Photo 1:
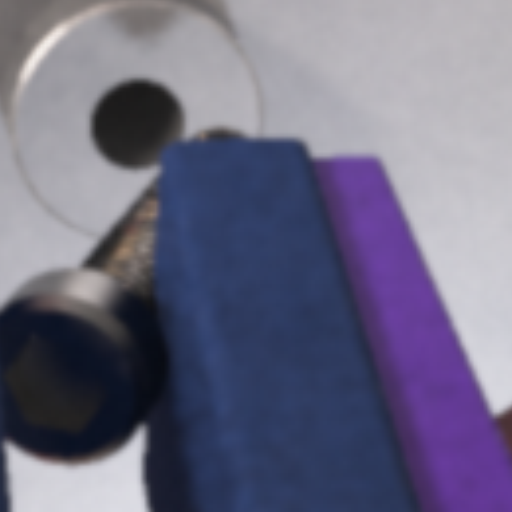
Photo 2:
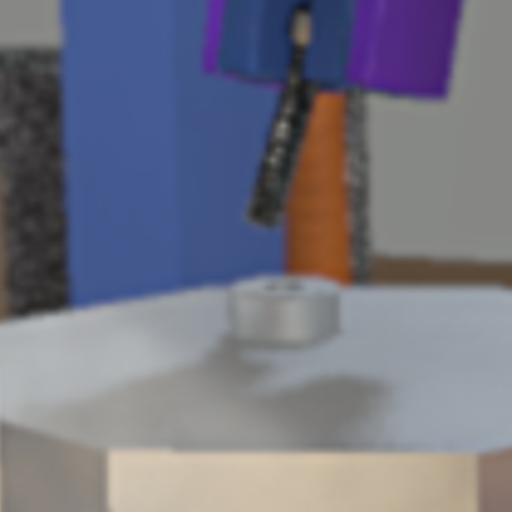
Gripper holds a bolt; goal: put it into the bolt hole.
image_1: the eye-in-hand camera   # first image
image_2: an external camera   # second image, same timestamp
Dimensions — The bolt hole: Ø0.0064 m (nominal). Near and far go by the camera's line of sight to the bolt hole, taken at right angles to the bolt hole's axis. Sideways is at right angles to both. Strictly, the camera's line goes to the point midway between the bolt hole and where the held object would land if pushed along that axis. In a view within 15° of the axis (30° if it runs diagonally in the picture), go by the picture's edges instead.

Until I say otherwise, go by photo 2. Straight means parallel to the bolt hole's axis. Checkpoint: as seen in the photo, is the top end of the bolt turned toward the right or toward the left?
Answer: right

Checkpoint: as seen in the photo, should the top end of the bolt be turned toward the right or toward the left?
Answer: left

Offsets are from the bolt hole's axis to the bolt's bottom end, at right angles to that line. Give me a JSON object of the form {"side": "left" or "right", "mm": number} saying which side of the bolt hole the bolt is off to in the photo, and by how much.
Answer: {"side": "left", "mm": 3}

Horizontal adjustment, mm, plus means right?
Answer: 3 mm

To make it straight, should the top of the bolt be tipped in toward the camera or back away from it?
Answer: It should be tipped 14 degrees back away from the camera.

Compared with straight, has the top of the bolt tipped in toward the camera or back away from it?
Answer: It has tipped 14 degrees in toward the camera.

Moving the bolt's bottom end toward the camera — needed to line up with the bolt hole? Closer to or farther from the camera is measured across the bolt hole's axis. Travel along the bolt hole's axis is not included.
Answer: yes

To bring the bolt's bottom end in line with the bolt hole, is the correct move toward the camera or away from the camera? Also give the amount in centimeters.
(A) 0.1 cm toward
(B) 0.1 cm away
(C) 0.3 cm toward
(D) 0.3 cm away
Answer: C
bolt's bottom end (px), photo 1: (223, 170)
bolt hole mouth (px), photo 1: (137, 125)
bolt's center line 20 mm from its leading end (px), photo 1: (138, 278)
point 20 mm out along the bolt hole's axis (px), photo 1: (175, 221)
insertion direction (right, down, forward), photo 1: [-0.01, -0.36, 0.93]
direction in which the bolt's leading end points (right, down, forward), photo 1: [0.36, -0.35, 0.86]
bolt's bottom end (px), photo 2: (261, 221)
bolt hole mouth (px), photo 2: (284, 286)
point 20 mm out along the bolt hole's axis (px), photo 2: (280, 159)
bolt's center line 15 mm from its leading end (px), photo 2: (286, 134)
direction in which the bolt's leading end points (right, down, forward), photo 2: [-0.21, 0.90, 0.37]
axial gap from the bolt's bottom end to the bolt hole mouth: 1.0 cm
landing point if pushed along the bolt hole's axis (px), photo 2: (263, 283)
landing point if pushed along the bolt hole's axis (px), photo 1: (201, 125)
